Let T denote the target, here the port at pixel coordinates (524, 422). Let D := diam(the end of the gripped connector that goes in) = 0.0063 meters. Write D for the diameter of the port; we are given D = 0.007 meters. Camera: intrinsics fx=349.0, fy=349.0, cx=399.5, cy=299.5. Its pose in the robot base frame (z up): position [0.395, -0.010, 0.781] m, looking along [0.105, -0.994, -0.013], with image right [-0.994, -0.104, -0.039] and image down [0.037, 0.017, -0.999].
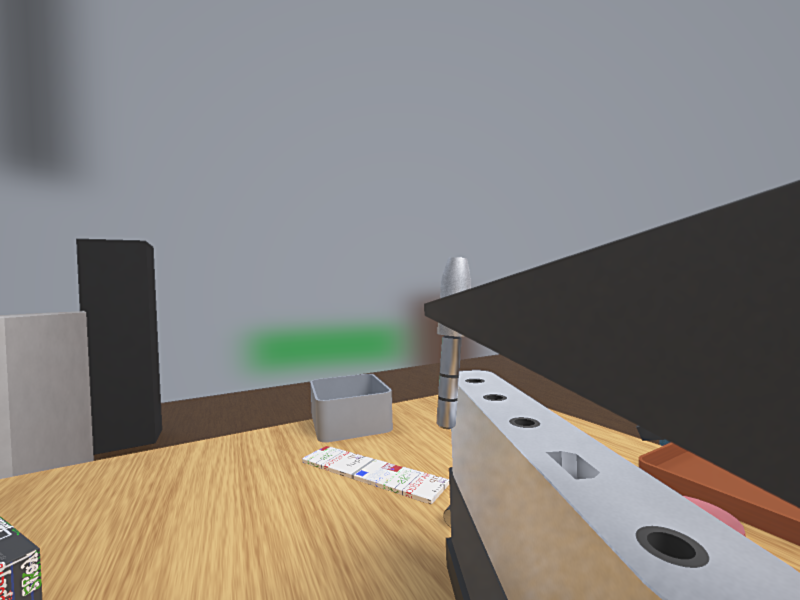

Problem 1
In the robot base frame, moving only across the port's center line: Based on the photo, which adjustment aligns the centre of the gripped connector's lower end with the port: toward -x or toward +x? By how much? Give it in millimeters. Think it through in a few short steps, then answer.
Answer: Move to the right ≈ 26.3 mm, along [-0.99, 0.13, 0.00]
Move away from the viewer ≈ 17.9 mm, along [-0.13, -0.99, 0.00]
x: 26.3 × -0.99 + 17.9 × -0.13 = -28.4 mm
=> -x, 28.4 mm
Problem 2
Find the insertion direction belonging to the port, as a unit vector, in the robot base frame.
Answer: [0.00, 0.00, -1.00]
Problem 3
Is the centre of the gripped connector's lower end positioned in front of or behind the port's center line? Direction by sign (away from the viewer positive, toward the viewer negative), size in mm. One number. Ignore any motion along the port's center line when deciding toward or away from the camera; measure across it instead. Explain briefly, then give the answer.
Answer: Lower end at (445, 426), port at (524, 422)
Gap along the axis ≈ 3.9 mm
Pushed straight in, it lands at (446, 438)
Its miss has a component of 20.1 px toward the viewer
Scale that way ≈ 1.12 px/mm
Offset = 20.1 / 1.12 = 17.9 mm
=> -17.9
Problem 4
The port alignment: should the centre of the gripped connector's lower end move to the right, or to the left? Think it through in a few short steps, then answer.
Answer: Lower end at (445, 426), port at (524, 422)
Gap along the axis ≈ 3.9 mm
Pushed straight in, it lands at (446, 438)
Its miss has a component of 79.1 px to the left
Scale that way ≈ 3.01 px/mm
Offset = 79.1 / 3.01 = 26.3 mm
=> right
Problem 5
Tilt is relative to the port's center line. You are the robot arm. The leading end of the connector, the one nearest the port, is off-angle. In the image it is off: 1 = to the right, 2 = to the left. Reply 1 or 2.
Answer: 2
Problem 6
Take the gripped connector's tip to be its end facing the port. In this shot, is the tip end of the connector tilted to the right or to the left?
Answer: It's tilted to the left.
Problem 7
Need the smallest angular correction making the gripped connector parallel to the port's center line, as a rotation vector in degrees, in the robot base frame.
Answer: [-3, 6, 0]
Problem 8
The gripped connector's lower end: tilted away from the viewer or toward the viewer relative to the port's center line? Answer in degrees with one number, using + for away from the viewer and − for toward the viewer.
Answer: -3
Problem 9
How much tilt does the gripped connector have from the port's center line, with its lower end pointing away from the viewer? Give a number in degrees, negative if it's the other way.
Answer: -3
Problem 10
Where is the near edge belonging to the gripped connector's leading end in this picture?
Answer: (445, 429)
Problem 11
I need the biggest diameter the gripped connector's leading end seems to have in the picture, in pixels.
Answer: 14 px
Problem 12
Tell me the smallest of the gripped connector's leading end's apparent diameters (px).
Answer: 4 px
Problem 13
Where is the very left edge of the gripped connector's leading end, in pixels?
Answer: (438, 425)
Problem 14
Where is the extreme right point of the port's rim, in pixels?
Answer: (534, 422)
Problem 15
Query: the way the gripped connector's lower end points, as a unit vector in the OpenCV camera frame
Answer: [-0.07, 1.00, -0.02]
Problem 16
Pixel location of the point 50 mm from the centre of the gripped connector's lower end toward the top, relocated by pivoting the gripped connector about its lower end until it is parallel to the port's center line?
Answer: (439, 273)
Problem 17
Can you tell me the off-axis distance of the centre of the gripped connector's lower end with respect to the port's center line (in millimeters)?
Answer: 31.8 mm
